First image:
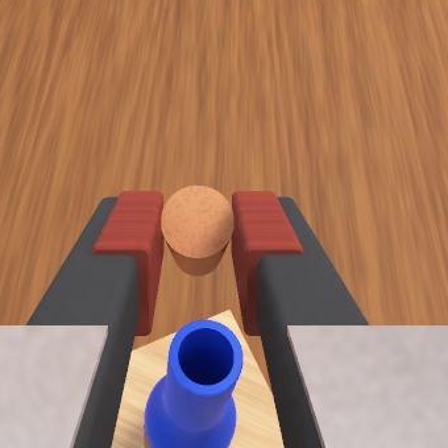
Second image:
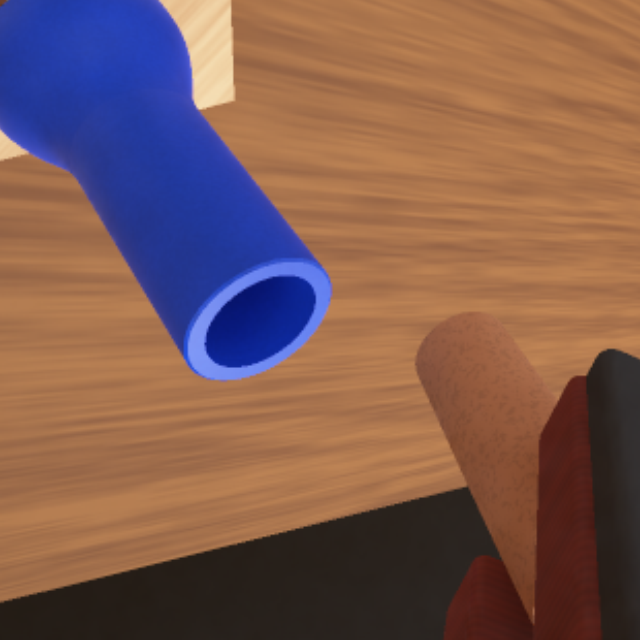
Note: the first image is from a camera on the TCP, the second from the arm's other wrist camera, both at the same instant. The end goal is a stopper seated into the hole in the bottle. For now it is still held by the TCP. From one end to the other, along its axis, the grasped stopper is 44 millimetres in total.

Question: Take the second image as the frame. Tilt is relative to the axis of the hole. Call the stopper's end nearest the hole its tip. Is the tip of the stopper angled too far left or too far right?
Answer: Too far right
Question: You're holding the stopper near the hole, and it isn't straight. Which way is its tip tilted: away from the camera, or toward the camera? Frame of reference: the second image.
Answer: away
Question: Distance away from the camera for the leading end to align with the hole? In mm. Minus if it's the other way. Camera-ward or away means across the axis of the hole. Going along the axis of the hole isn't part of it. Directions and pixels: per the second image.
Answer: -18
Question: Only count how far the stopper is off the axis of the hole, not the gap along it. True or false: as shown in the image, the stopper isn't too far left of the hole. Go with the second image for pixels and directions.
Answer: True
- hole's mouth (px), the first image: (206, 355)
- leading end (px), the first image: (197, 251)
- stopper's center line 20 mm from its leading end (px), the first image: (197, 239)
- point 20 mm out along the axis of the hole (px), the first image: (212, 330)
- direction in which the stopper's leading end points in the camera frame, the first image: [0.00, 0.35, 0.94]
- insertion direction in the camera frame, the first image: [-0.07, 0.62, 0.78]
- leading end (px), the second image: (461, 352)
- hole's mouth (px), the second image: (262, 322)
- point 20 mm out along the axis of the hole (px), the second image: (334, 426)
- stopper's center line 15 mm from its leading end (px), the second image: (500, 418)
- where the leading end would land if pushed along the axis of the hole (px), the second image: (412, 294)
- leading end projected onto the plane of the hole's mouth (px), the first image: (194, 271)
